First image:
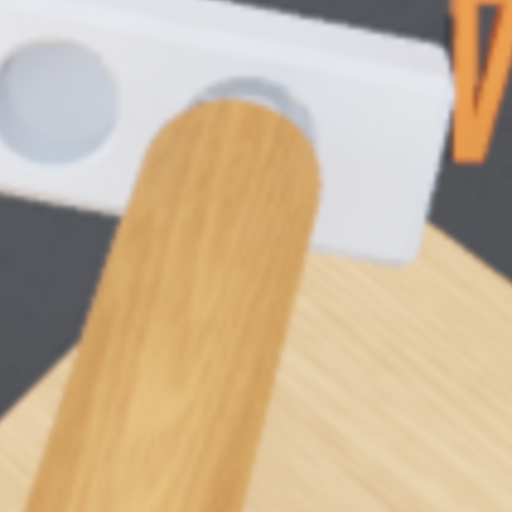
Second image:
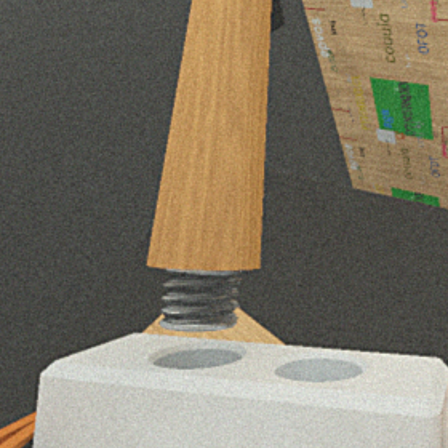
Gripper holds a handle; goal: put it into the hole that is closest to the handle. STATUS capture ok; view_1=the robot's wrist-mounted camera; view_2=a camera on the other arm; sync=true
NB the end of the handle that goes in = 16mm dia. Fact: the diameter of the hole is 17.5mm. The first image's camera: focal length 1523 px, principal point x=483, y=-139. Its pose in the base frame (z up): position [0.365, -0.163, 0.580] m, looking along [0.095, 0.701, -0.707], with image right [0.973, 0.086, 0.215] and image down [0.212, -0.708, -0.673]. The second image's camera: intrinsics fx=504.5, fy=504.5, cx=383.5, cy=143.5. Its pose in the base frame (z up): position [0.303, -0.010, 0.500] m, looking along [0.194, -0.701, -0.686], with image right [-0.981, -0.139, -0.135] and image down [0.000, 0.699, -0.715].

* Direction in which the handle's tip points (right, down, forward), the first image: [-0.04, -0.19, 0.98]
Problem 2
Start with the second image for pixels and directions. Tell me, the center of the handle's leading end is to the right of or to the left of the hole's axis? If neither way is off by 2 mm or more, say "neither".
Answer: neither
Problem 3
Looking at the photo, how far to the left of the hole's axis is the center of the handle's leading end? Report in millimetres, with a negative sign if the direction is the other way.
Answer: +0.5
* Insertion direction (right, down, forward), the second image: [-0.03, 0.99, -0.13]
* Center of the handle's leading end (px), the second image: x=198, y=325
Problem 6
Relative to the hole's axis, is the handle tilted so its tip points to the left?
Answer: Yes
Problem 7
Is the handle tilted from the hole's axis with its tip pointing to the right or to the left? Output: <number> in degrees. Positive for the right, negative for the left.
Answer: -2.0
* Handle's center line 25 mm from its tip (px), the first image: x=217, y=229
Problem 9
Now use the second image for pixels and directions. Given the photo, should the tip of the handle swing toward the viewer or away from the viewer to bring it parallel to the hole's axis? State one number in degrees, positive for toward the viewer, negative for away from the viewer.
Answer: -2.4
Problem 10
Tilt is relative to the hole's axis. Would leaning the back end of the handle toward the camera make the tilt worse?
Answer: No
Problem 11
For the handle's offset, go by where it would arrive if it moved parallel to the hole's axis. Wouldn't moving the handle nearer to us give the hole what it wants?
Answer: No
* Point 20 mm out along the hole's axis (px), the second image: x=205, y=257
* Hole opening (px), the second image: x=199, y=354
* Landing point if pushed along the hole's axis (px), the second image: x=196, y=357
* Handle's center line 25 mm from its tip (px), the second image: x=211, y=205
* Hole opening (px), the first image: x=246, y=144
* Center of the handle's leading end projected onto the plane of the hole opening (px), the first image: x=245, y=132
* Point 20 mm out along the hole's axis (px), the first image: x=232, y=197
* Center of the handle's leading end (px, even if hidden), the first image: x=241, y=148
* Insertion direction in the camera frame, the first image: [-0.07, -0.14, 0.99]
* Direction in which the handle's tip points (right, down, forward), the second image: [-0.04, 0.98, -0.18]
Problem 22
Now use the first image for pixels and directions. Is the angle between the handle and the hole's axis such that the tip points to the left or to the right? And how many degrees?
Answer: 0.3° right
